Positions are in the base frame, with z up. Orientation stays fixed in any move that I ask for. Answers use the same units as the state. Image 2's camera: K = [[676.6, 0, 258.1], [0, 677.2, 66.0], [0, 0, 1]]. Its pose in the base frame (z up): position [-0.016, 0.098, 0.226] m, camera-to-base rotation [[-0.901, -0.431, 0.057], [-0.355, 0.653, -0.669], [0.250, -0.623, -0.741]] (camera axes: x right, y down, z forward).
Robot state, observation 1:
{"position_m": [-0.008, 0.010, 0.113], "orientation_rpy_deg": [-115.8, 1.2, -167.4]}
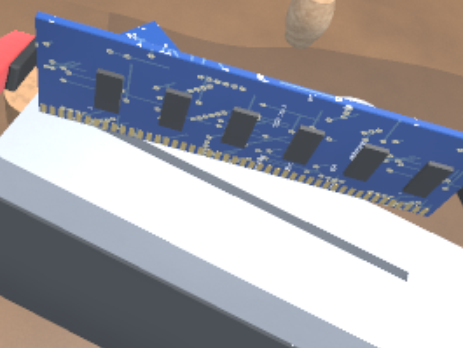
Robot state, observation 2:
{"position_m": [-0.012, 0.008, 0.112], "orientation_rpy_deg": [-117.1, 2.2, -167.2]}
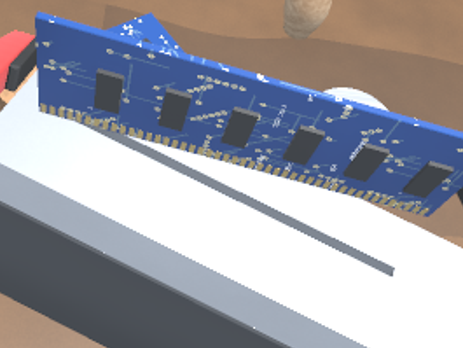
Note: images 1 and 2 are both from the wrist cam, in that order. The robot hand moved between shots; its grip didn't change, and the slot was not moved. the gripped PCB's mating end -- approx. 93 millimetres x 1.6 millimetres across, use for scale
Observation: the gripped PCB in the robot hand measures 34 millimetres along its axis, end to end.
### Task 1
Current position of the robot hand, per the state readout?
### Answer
[-0.012, 0.008, 0.112]
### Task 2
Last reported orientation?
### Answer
[-117.1, 2.2, -167.2]
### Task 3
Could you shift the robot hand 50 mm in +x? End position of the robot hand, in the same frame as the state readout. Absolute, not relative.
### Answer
[0.038, 0.008, 0.112]
